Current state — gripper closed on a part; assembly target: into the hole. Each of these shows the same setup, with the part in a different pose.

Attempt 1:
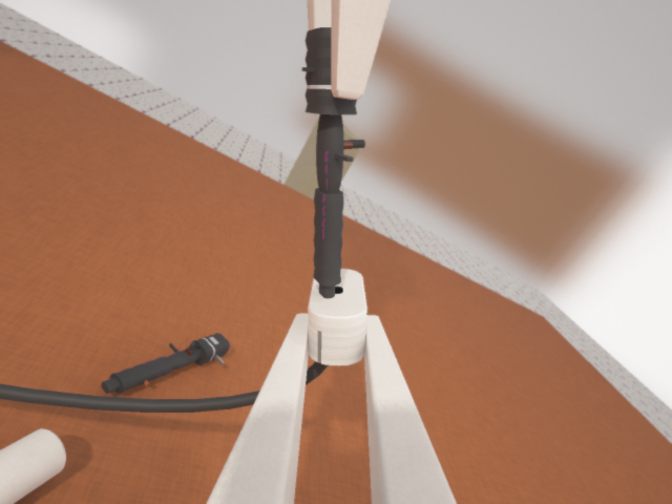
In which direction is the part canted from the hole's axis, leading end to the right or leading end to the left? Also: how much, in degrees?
0°

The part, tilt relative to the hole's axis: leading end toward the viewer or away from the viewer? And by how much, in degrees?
Away, 5°

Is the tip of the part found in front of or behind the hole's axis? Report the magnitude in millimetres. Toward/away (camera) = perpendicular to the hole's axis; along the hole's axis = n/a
In front, 5.0 mm

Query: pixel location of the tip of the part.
(326, 294)

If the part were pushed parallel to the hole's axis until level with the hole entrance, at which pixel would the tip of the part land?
(326, 295)

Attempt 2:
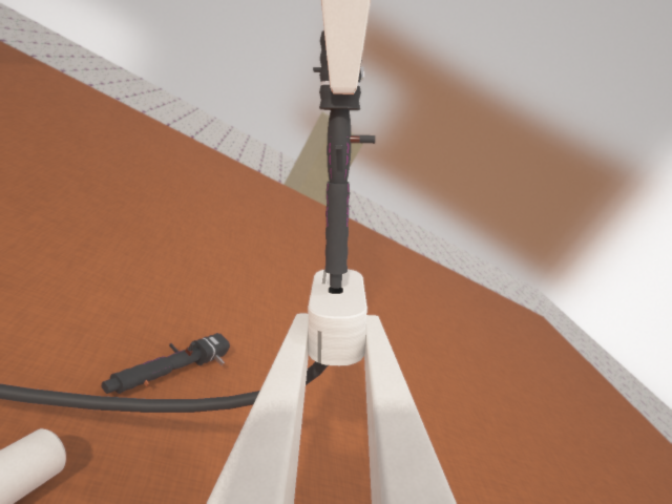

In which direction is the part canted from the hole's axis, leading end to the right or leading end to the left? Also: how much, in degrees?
0°

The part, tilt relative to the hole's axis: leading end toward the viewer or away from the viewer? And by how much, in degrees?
0°

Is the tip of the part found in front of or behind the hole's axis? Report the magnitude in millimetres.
0.0 mm

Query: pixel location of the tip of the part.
(335, 284)

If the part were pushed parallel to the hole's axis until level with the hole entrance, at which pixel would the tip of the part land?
(335, 290)

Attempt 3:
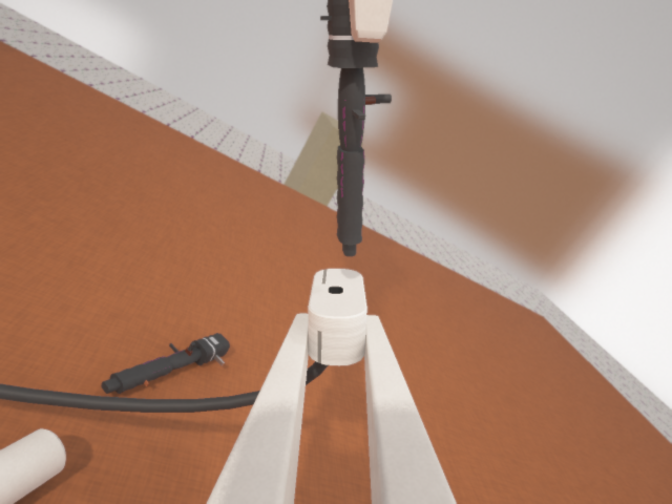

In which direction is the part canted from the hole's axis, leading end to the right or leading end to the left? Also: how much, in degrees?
Right, 1°

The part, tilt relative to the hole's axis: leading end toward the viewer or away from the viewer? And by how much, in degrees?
Away, 13°

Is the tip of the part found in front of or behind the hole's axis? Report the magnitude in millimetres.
Behind, 0.2 mm

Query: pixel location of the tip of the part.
(349, 252)

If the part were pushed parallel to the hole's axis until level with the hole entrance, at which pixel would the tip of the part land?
(347, 290)
